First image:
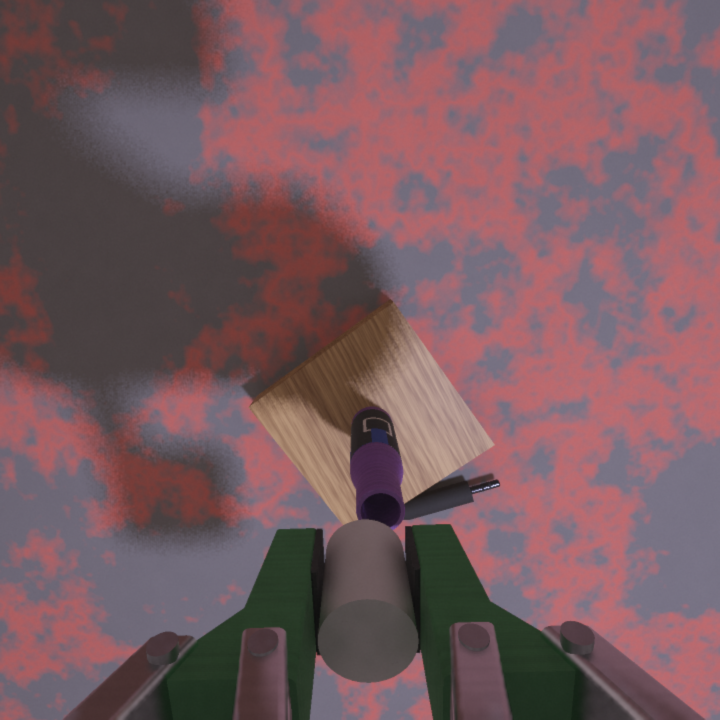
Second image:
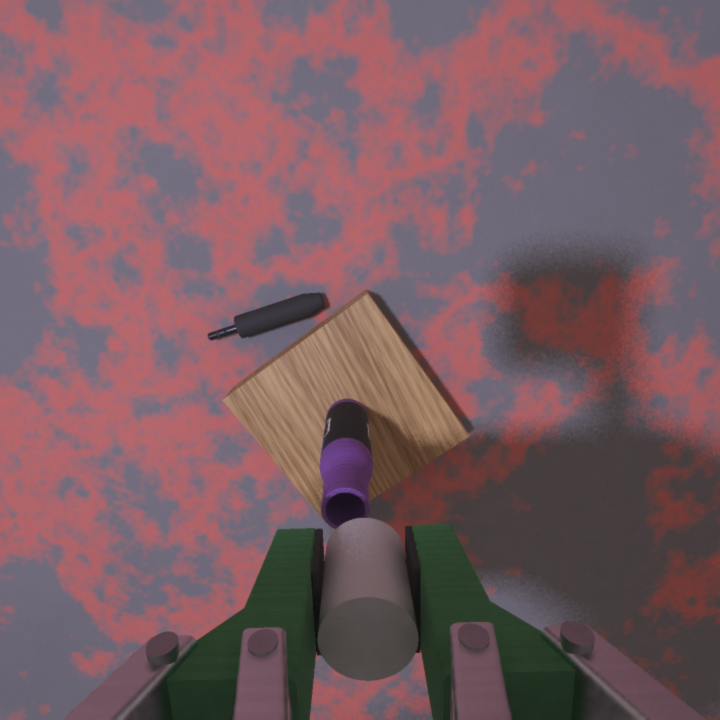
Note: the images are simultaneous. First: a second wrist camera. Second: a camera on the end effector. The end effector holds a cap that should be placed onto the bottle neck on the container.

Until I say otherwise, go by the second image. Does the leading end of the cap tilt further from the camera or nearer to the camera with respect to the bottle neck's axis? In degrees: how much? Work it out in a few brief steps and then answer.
If it were straight, the cap would be seen about 37° from end-on
It's seen about 36° from end-on
Its rear end leans 37 - 36 = 1° nearer to the camera, so its leading end points further from the camera
=> Further, 1 degree

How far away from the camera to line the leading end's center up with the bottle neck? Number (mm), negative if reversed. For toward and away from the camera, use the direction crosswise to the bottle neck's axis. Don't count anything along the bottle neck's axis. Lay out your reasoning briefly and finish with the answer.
The second image: leading end at (364, 551), bottle neck at (345, 510)
The first image: leading end at (364, 553), bottle neck at (380, 511)
Let g be the gap along the axis, d the offset away from the second image's camera, and s the offset to the right in the second image
s ≈ 4.7 mm
In the second image it looks 9.2 mm out along the axis: 0.54 g + 0.84 d - 0.03 s = 9.2
In the first image it looks 9.0 mm out along the axis: 0.5 g - 0.86 d - 0.08 s = 9.0
Solving: g = 18.0 mm, d = -0.4 mm
=> 0.4
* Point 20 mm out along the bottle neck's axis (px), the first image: (385, 556)
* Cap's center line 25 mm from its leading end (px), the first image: (367, 639)
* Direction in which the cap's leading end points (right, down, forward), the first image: [0.01, -0.23, 0.97]
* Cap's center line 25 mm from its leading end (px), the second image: (367, 637)
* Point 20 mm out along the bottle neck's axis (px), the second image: (344, 558)
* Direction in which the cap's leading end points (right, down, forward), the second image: [0.01, -0.23, 0.97]
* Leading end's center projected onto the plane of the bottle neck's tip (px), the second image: (362, 508)
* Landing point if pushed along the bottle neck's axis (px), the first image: (363, 513)
